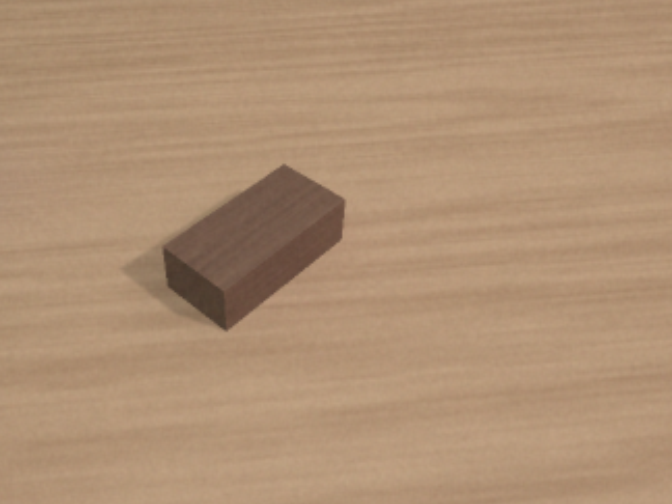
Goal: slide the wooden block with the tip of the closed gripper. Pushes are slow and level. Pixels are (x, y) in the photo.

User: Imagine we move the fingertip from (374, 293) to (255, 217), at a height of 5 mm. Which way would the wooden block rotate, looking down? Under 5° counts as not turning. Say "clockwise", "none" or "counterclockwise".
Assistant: counterclockwise

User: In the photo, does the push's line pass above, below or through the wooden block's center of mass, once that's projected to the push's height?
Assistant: Above it

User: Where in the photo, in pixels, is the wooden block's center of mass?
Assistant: (256, 242)

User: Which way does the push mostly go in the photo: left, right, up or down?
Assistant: left
